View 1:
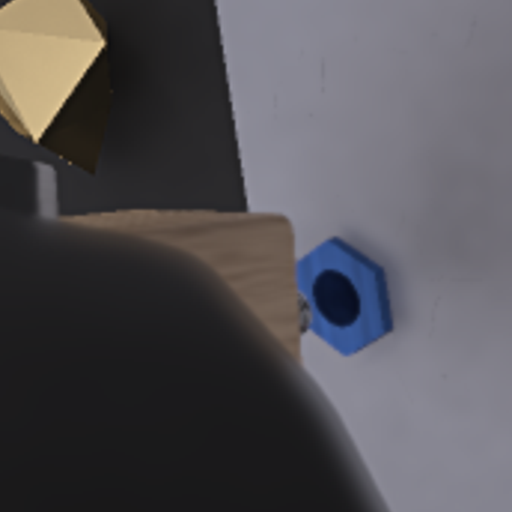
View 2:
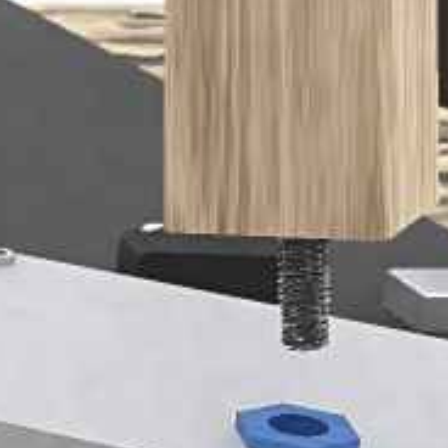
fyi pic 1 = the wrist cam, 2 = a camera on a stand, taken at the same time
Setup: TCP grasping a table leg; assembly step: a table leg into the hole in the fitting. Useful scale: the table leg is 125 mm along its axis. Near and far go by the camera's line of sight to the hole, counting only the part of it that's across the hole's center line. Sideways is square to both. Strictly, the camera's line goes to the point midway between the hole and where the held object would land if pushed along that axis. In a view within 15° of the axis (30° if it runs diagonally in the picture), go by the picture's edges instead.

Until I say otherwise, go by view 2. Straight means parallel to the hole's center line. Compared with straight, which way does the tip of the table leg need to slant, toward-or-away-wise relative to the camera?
Away from the camera

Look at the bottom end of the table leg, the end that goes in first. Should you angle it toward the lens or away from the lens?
away

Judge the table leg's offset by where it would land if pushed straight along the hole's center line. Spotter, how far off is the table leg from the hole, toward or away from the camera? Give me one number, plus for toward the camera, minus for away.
-1 mm

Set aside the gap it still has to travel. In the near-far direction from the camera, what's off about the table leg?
It's too far from the camera.

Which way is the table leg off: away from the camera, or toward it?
away

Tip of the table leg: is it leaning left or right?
Right.

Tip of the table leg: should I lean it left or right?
Left.

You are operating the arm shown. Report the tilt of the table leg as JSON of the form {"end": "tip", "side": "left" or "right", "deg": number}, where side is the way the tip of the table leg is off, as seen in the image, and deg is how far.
{"end": "tip", "side": "right", "deg": 8}
